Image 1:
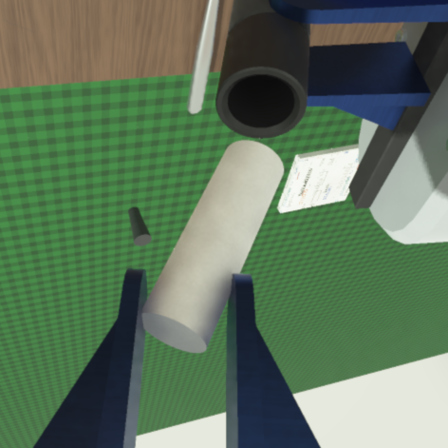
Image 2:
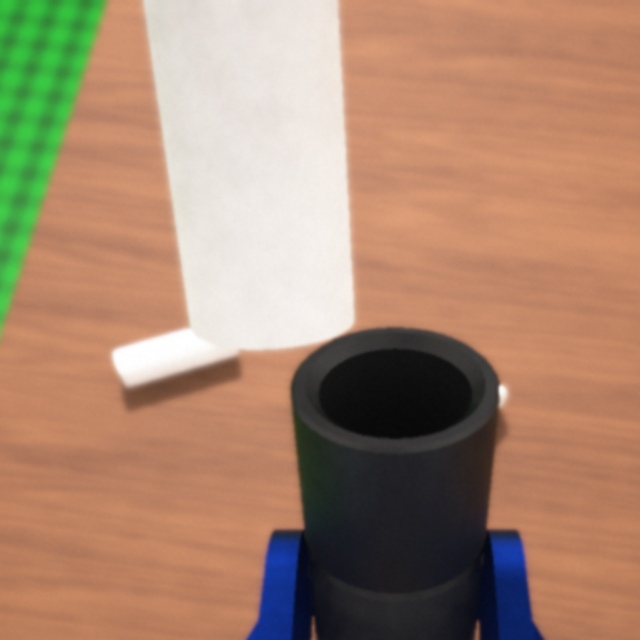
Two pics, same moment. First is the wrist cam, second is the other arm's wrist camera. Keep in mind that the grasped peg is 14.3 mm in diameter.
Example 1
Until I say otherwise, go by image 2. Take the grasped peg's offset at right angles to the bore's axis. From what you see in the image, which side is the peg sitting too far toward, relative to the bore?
The left
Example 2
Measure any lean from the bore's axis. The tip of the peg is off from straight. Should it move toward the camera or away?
away
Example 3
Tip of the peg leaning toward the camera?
Yes
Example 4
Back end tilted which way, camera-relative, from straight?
Away from the camera.
